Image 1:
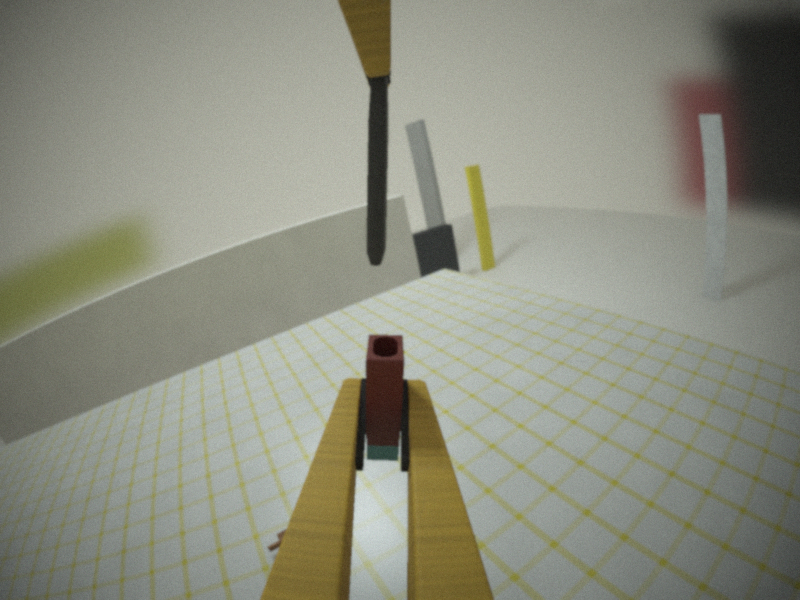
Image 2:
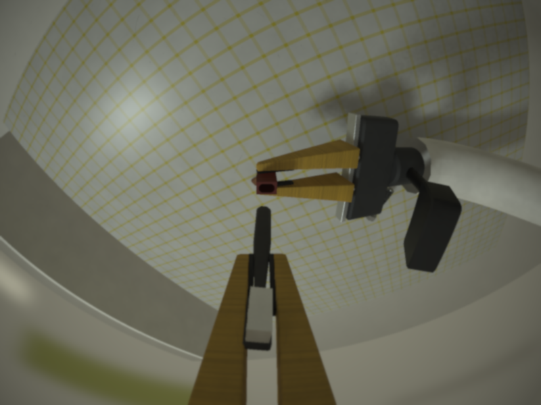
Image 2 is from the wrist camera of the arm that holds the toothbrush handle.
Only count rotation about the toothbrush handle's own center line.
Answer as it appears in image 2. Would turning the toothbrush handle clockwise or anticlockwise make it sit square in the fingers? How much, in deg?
Anticlockwise, 6°
